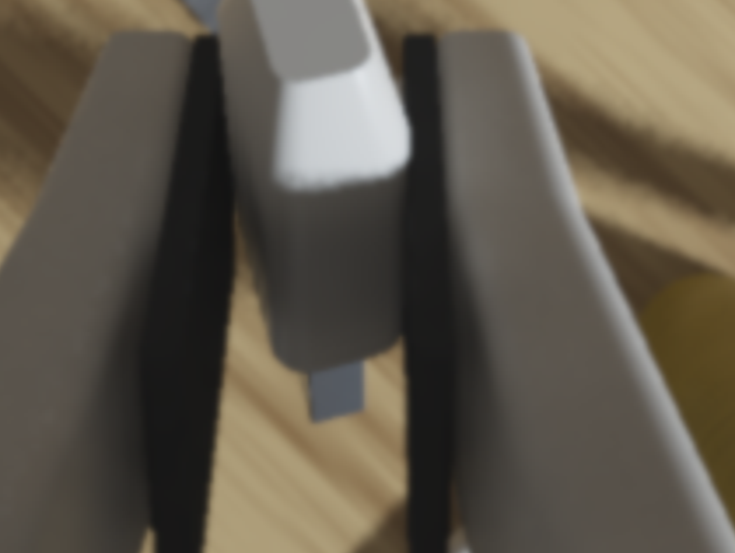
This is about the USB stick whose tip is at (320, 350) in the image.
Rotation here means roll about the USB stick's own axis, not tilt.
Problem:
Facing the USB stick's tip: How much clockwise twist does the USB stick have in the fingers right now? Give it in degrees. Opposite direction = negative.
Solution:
+16
